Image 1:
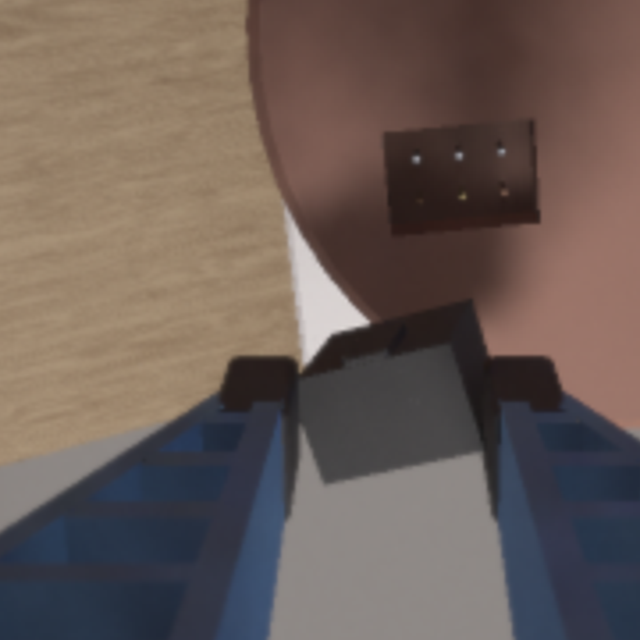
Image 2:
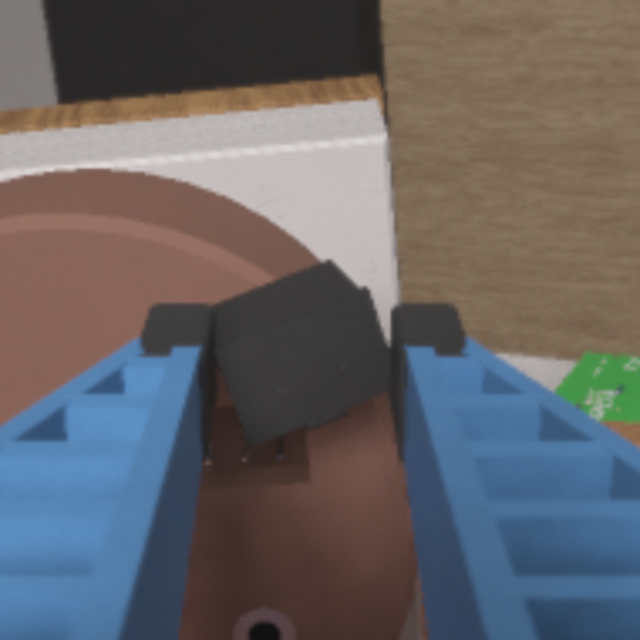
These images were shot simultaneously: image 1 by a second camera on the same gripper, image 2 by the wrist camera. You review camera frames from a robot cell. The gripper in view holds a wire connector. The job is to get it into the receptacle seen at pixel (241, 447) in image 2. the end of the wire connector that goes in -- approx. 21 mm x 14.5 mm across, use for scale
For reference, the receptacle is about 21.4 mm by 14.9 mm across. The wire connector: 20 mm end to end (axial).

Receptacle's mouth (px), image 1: (461, 178)
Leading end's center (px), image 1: (416, 363)
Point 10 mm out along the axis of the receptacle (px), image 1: (465, 192)
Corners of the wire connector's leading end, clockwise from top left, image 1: (332, 332), (472, 297), (502, 394), (364, 424)
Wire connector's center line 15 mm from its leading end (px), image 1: (392, 402)
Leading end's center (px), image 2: (278, 327)
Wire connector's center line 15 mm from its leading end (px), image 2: (301, 358)
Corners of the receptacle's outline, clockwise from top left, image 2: (170, 410), (302, 399), (311, 482), (182, 493)
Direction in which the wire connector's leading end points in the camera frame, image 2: [-0.23, -0.31, 0.92]
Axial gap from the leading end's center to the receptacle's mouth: 10.1 mm
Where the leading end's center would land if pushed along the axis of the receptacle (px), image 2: (280, 306)
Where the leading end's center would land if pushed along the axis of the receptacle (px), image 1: (415, 341)
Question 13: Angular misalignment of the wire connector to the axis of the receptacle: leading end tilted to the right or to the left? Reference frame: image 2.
Left
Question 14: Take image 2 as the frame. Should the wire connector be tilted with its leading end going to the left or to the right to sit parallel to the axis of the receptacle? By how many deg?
Right, 13 degrees
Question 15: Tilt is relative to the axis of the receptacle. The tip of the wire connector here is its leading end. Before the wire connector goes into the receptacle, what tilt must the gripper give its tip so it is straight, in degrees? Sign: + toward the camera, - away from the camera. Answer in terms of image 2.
+3°
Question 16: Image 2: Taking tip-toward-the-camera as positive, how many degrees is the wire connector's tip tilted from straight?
-3 degrees
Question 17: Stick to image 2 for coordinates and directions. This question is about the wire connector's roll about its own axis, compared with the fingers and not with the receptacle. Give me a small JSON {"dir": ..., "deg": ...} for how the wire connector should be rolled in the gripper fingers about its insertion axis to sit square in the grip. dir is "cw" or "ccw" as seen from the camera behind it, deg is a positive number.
{"dir": "cw", "deg": 18}
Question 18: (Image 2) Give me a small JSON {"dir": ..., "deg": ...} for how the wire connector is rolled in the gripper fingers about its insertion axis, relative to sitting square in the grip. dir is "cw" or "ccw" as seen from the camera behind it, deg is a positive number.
{"dir": "ccw", "deg": 18}
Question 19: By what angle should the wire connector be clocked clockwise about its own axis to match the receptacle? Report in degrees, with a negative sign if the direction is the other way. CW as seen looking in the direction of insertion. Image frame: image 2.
13
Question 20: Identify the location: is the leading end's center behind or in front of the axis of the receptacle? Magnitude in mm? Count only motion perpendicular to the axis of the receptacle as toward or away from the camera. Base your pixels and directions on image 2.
In front, 24.6 mm
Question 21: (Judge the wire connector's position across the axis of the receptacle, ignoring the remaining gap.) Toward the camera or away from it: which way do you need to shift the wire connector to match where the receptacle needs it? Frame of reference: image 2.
Away
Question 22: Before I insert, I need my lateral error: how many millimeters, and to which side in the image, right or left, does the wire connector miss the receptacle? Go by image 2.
4.2 mm, right
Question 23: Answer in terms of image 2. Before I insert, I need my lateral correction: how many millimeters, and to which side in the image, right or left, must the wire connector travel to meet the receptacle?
4.2 mm, left
